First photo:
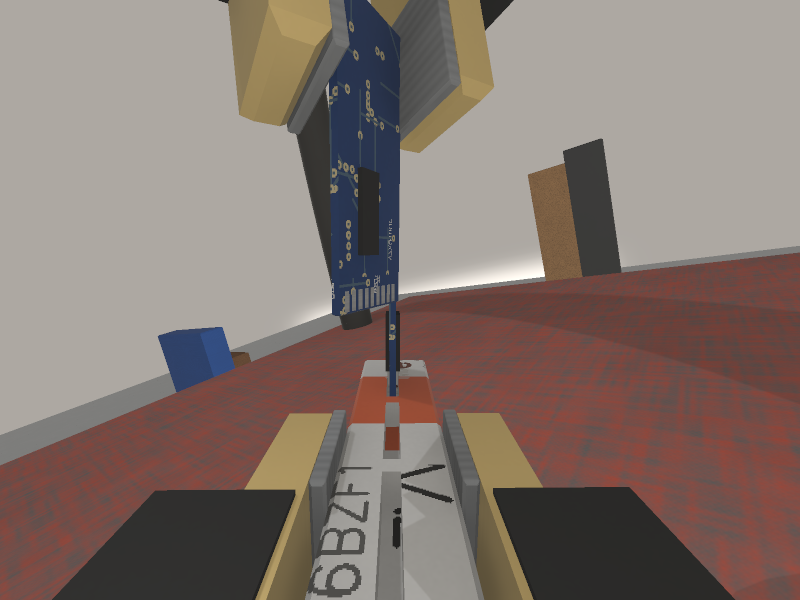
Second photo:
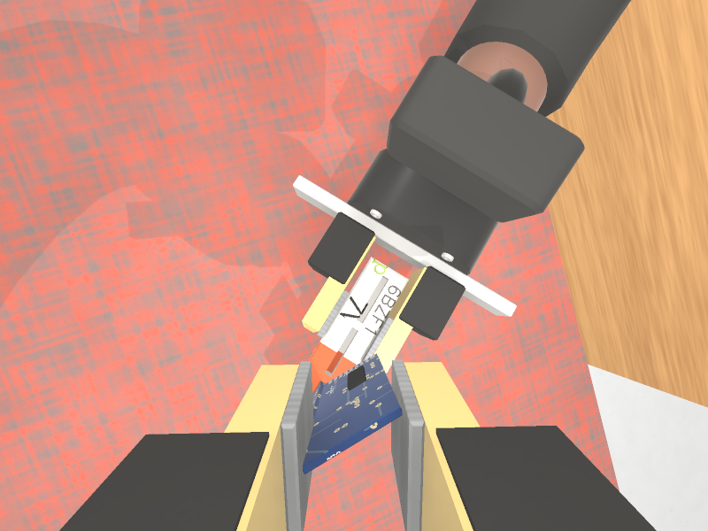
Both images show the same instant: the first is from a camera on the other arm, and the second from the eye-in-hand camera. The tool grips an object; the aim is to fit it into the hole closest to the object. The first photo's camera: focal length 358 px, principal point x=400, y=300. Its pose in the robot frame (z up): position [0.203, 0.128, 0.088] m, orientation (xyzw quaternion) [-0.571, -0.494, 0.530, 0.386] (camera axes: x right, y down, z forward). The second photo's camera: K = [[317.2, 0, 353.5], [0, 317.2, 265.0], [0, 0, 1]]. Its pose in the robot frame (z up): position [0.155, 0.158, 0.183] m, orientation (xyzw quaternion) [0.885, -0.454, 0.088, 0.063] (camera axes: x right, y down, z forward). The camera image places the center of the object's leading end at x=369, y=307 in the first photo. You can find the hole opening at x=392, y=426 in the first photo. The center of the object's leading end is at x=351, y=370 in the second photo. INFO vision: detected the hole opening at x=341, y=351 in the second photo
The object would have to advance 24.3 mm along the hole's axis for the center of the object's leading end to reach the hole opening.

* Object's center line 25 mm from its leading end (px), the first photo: x=369, y=171
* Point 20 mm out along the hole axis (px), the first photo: x=392, y=329
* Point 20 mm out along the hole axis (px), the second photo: x=341, y=361
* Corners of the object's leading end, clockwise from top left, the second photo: x=324, y=384, x=376, y=353, x=378, y=357, x=326, y=388
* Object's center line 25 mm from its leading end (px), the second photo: x=352, y=393
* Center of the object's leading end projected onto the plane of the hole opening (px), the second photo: x=350, y=357
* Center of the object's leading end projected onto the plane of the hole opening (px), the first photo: x=370, y=426
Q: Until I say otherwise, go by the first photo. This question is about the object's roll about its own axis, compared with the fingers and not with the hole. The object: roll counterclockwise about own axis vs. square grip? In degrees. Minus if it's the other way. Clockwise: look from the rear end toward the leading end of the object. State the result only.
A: 29
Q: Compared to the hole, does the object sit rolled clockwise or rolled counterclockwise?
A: Clockwise
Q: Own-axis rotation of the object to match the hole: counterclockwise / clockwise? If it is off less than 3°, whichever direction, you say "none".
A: Counterclockwise
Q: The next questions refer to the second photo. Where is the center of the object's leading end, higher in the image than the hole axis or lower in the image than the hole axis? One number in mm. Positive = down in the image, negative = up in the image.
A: 2.3
